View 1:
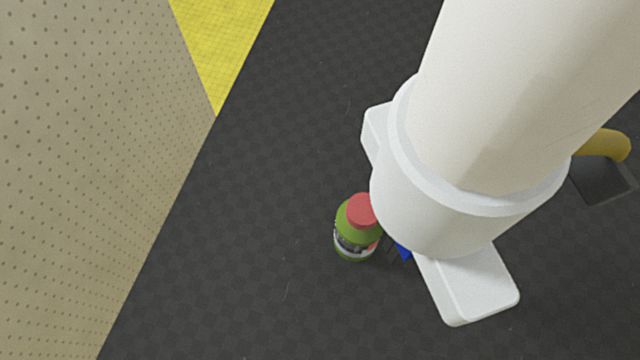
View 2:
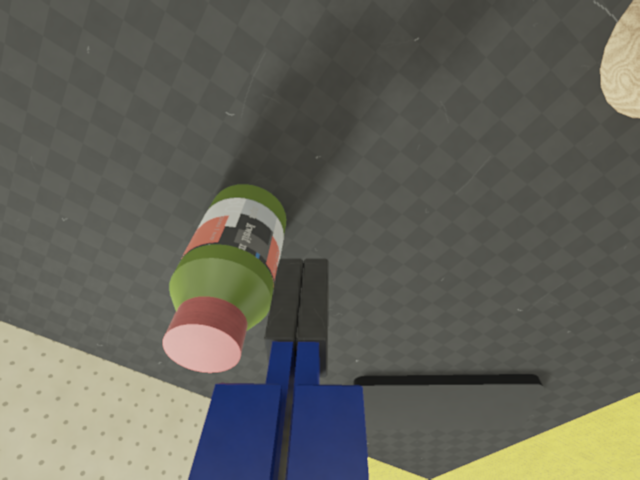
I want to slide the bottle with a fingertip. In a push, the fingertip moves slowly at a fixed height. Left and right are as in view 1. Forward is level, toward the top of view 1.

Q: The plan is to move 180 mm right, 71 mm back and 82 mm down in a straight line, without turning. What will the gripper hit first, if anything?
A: The table
